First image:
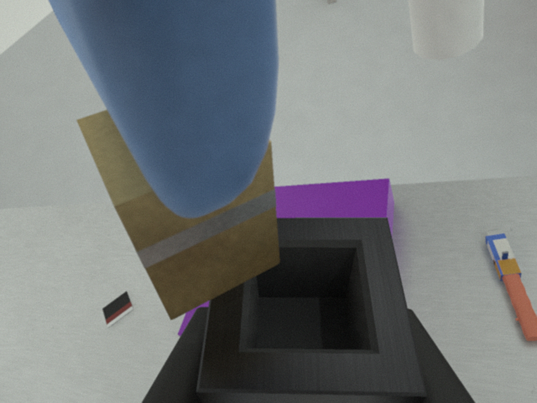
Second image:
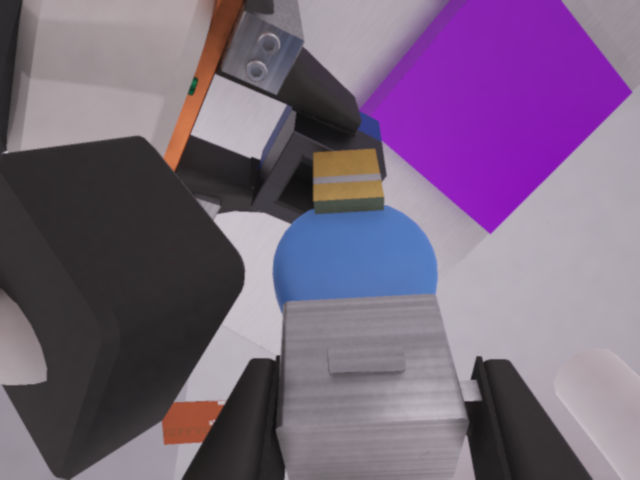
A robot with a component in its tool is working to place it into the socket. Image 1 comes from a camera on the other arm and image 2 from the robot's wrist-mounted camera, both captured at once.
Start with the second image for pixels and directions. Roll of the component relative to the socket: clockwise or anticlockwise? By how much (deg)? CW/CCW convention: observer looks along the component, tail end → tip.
Anticlockwise, 32°

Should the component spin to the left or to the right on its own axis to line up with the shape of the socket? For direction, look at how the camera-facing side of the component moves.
Right

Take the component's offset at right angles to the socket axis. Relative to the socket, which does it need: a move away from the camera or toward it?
away

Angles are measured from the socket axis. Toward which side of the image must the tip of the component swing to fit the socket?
Right

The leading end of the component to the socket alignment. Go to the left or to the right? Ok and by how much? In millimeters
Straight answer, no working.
Left, 8.5 mm

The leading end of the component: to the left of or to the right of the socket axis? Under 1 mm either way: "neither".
Right
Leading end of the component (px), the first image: x=204, y=252
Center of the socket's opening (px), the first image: x=306, y=290
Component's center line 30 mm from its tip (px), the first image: x=150, y=70
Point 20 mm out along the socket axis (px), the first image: x=310, y=212
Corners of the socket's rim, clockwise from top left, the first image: x=252, y=244, x=356, y=244, x=371, y=347, x=245, y=345
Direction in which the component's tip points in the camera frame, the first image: [0.06, 0.69, 0.72]
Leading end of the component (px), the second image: x=344, y=174
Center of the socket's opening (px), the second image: x=316, y=192
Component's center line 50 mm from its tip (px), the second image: x=357, y=309
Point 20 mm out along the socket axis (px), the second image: x=314, y=233
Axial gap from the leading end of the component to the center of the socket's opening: 9.5 mm
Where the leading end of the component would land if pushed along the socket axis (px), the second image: x=344, y=157
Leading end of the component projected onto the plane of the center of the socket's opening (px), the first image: x=213, y=284

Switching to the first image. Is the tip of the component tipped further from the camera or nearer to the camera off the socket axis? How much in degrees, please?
Nearer, 2°

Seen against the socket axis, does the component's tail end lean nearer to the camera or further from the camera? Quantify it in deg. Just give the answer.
Further, 2°

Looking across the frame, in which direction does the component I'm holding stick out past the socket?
To the left.

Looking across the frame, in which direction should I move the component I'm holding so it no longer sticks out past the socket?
To the right.
